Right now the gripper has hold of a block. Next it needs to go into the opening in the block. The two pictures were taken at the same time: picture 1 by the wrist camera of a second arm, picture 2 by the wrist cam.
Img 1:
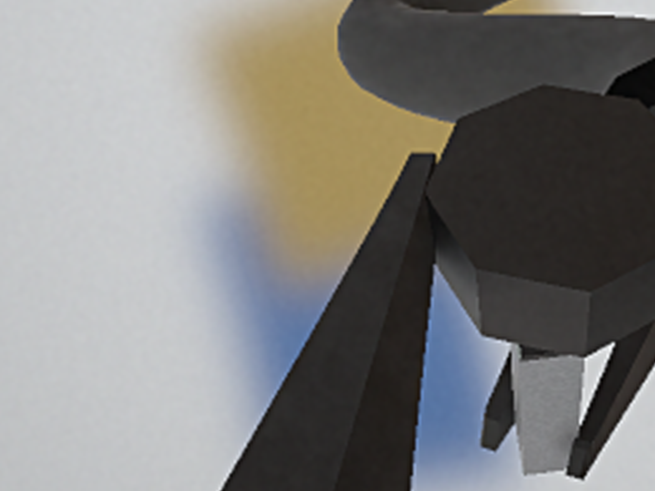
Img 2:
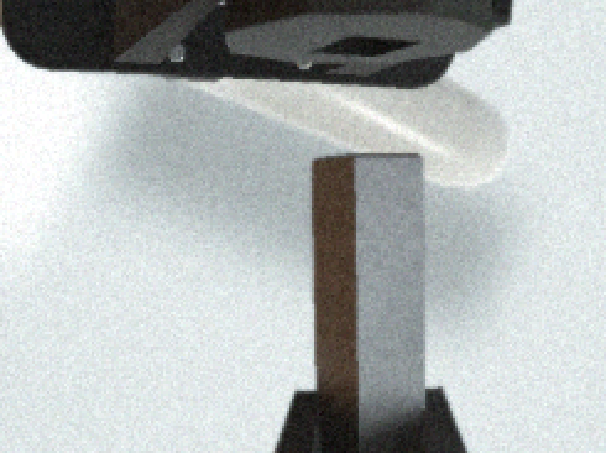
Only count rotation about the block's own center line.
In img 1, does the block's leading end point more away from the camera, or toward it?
toward
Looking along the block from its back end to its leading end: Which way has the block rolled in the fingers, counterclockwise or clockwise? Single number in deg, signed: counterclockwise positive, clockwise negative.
-28.8
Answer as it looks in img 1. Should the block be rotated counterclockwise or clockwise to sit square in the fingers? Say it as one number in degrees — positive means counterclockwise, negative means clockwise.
-28.8
